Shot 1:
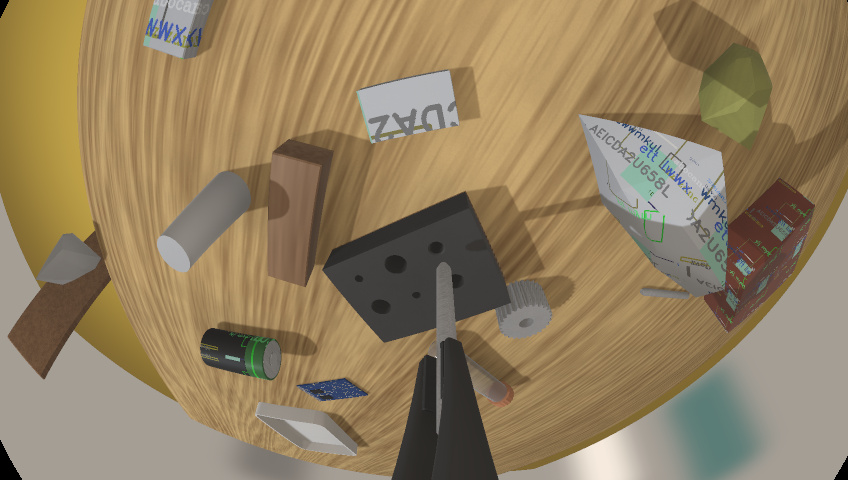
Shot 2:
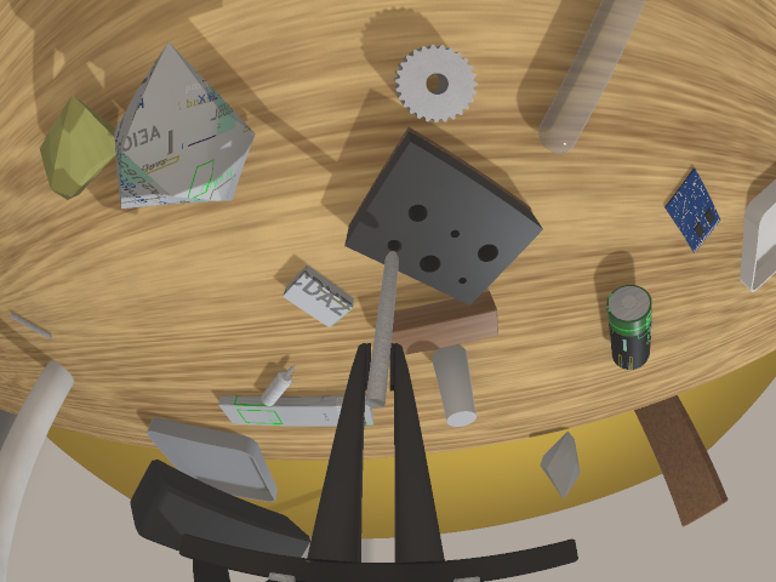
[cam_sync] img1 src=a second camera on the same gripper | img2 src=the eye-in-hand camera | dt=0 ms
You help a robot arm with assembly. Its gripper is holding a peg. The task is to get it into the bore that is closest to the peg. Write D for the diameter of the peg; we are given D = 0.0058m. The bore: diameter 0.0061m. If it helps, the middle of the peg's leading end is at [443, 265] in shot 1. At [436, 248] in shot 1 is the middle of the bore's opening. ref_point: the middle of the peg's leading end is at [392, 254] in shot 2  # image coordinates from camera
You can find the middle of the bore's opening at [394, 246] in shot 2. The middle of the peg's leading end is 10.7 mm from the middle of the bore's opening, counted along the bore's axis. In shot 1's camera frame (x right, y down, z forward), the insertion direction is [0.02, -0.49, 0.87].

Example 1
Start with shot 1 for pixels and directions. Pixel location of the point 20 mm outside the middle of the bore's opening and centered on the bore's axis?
[436, 277]
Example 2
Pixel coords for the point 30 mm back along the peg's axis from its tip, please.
[445, 315]
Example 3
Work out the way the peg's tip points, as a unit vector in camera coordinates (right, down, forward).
[0.02, -0.42, 0.91]
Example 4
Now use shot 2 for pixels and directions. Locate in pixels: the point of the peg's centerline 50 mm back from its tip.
[381, 348]
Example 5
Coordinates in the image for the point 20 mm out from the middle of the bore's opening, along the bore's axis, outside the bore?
[393, 273]
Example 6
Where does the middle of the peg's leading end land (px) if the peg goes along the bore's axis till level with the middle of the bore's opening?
[392, 240]
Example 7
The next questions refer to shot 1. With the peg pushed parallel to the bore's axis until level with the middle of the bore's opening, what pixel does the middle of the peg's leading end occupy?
[443, 250]
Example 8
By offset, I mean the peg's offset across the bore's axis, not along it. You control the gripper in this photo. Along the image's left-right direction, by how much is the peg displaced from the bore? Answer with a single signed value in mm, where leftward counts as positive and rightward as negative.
-2.7 mm
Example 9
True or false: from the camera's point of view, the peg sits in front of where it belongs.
False
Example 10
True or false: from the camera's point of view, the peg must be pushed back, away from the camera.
False
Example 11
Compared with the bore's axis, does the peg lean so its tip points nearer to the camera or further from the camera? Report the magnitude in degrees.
Further, 4°
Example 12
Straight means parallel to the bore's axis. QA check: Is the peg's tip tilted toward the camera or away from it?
The tip is tilted 4° away from the camera.
